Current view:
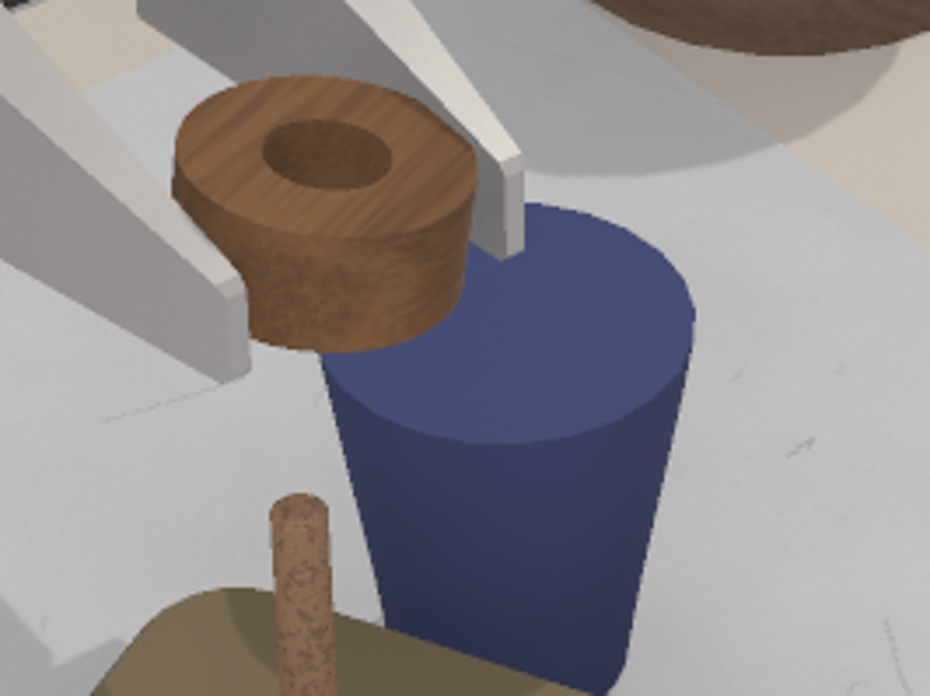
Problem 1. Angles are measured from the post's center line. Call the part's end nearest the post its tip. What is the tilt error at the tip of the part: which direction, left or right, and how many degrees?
Left, 7°
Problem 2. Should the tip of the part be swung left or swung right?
It should be swung right.
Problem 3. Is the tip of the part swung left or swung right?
It's swung left.
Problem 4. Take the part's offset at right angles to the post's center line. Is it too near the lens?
No
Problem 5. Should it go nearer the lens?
Yes
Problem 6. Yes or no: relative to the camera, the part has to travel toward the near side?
Yes
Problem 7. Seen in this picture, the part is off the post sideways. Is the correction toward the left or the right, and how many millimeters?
Toward the left, 2.9 mm
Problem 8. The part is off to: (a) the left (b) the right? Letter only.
b
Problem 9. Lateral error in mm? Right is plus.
2.9 mm
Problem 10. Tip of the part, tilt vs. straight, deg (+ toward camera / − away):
5°
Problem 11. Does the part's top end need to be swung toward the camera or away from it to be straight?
The top end needs to be swung toward the camera.
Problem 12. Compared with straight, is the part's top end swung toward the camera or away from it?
The top end is swung away from the camera.
